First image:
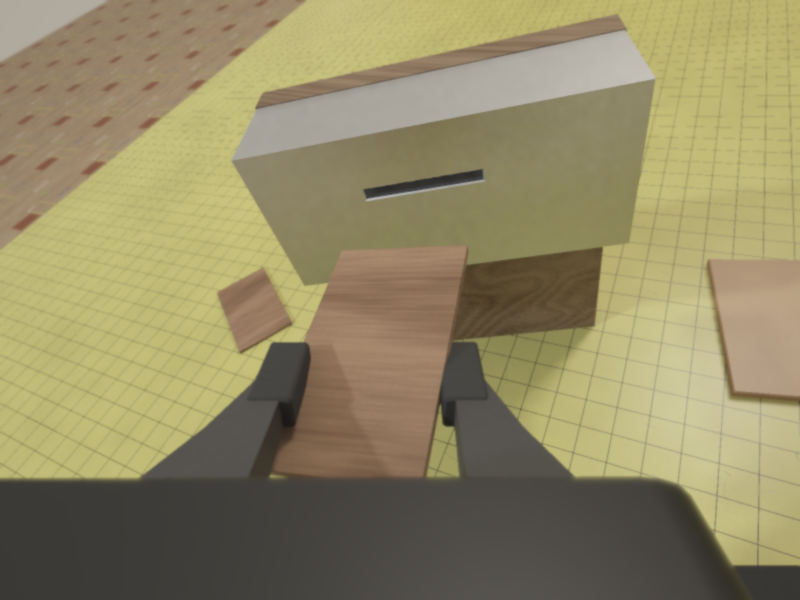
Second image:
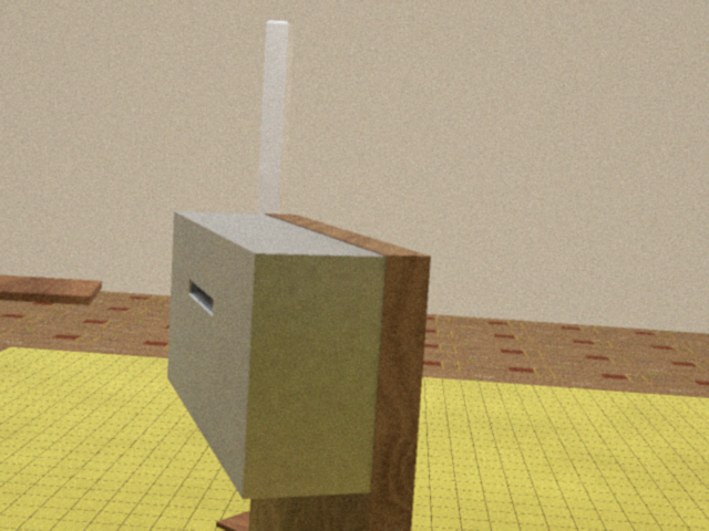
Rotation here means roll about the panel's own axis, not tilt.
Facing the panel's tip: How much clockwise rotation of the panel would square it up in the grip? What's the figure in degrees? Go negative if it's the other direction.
-14

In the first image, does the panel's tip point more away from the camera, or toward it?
away

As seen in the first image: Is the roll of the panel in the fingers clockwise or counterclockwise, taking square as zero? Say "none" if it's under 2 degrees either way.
counterclockwise

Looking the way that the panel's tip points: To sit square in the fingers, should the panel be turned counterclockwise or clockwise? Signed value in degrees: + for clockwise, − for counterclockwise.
14
